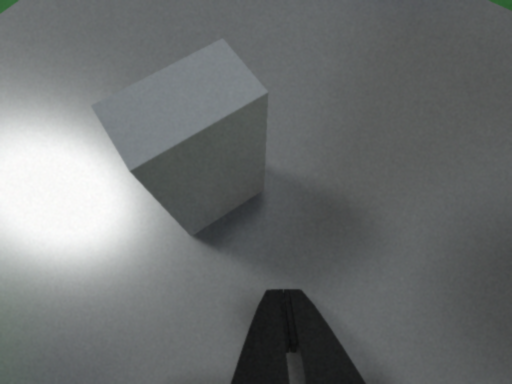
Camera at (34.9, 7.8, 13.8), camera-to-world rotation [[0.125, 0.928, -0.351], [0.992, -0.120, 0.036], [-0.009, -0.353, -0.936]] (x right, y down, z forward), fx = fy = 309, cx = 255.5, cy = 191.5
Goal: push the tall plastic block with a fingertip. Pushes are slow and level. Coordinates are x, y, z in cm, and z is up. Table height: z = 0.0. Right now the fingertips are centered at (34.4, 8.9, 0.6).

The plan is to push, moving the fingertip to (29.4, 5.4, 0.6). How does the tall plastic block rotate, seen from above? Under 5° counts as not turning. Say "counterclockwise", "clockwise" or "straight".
clockwise

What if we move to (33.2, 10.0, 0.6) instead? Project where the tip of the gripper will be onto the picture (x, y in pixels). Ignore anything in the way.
(304, 260)
